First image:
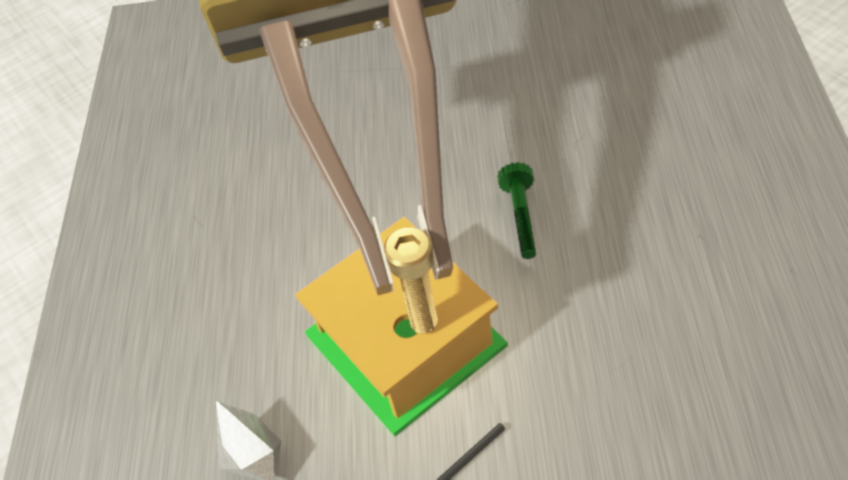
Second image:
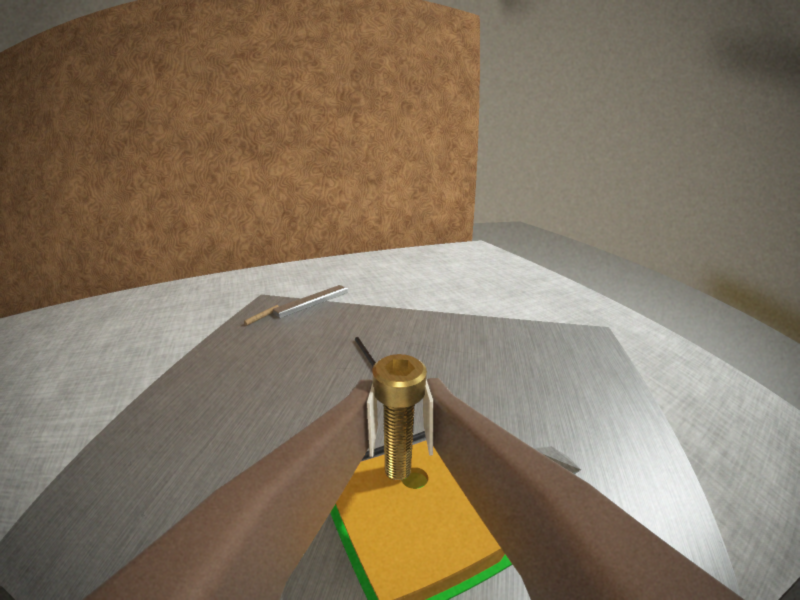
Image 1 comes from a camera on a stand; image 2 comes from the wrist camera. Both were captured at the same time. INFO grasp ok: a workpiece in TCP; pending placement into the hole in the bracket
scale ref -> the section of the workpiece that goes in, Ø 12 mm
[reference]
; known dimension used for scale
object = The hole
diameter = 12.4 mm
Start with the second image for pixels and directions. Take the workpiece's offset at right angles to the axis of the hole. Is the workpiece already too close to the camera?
No
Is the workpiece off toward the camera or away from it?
away
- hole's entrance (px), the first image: [407, 326]
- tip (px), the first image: [424, 322]
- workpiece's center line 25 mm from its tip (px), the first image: [417, 291]
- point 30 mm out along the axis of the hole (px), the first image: [397, 289]
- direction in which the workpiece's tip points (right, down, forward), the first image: [0.11, 0.58, 0.80]
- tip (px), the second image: [397, 470]
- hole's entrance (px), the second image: [414, 477]
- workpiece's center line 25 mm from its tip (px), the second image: [398, 434]
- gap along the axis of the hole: 2.5 mm
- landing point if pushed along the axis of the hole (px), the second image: [397, 473]
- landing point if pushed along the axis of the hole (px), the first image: [424, 325]
